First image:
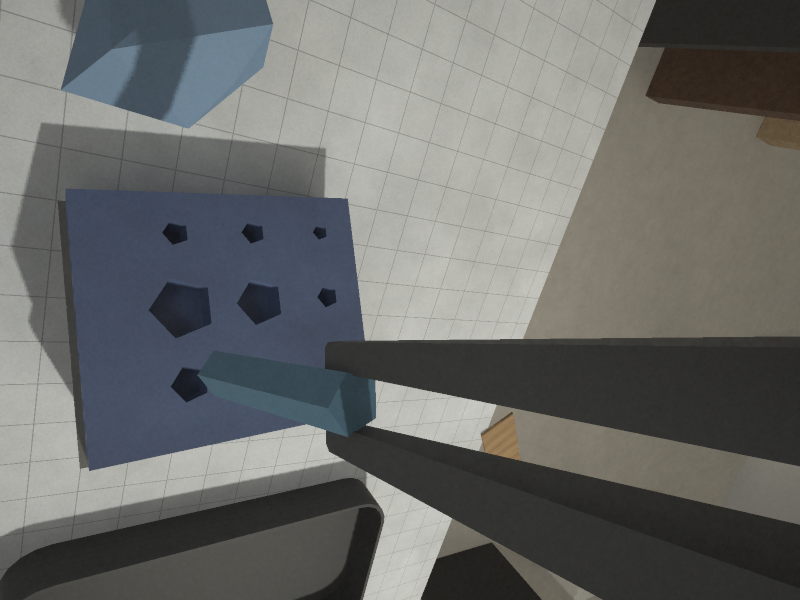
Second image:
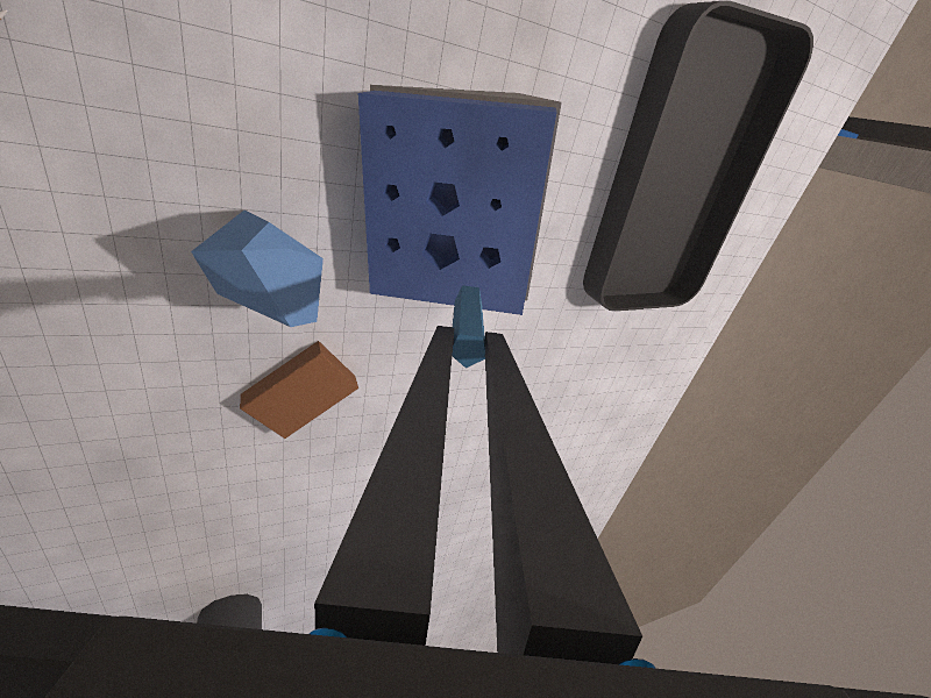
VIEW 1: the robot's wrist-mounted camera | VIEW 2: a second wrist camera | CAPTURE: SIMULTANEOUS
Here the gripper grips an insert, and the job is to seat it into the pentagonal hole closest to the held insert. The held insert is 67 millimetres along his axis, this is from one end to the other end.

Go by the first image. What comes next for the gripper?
Swing the insert's back end 12° left and 6° up in the image, pivoting on its leading end. Twist it 3° counterclockwise, as seen from its back end. Shift the insert 2 mm right and 5 mm down in the image. Then push it straight in.
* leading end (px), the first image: (220, 372)
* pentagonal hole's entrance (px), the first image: (190, 383)
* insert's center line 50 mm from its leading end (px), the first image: (311, 393)
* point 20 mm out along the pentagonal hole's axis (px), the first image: (201, 384)
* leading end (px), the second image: (469, 297)
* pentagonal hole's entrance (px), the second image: (489, 257)
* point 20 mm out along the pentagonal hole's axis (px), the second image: (486, 270)
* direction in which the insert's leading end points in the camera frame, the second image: [0.01, -0.39, 0.92]
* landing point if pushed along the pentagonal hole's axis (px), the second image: (482, 257)
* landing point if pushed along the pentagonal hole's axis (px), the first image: (187, 372)
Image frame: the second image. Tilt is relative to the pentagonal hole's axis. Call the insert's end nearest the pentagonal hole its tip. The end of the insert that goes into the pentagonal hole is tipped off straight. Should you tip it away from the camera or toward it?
toward
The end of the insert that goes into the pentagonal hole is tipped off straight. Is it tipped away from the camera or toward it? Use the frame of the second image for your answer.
away
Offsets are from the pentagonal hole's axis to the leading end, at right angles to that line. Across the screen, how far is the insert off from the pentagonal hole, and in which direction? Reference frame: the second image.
5 mm to the left
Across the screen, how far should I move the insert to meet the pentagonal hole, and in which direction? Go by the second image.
5 mm to the right
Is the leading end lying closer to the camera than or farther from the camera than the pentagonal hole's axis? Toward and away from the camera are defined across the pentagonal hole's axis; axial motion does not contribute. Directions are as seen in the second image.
farther
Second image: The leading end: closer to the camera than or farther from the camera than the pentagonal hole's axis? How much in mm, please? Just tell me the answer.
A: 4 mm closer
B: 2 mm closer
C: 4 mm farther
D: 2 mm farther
D
